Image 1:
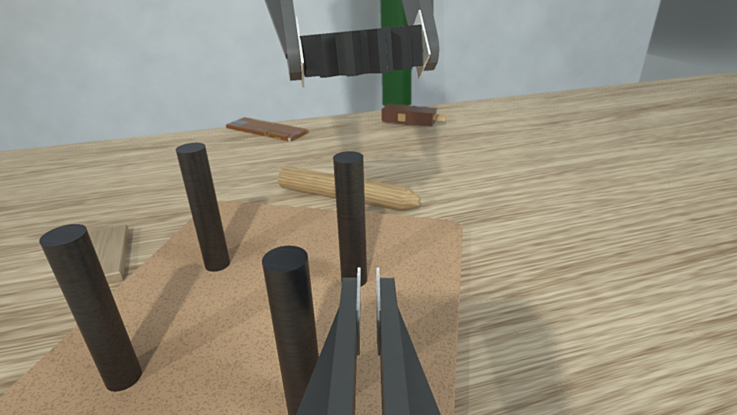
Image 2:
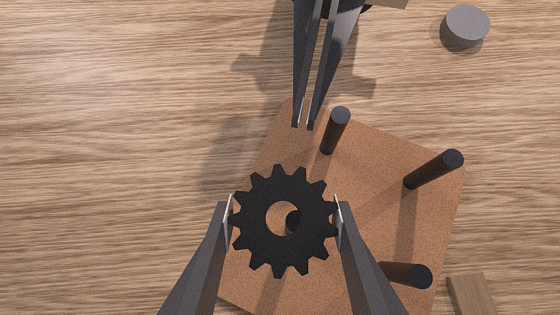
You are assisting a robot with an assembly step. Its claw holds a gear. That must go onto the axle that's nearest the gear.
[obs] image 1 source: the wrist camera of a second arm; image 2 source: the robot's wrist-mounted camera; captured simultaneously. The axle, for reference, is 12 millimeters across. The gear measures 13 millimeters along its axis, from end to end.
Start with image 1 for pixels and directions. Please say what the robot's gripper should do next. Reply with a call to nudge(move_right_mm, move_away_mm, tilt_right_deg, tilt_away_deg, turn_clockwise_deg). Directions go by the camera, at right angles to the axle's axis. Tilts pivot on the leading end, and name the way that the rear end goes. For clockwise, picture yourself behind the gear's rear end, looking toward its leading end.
nudge(-6.8, -3.2, 3, -8, 0)
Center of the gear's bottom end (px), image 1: [362, 69]
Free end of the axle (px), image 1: [348, 157]
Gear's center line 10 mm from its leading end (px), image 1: [360, 40]
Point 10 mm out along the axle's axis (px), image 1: [347, 132]
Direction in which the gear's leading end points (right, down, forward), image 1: [0.09, 0.93, 0.37]
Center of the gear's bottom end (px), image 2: [282, 218]
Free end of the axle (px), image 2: [296, 221]
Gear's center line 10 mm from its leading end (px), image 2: [283, 219]
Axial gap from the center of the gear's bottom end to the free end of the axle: 32.6 mm
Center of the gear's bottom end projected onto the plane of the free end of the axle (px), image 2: [282, 224]
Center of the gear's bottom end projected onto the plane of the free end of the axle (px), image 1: [365, 153]
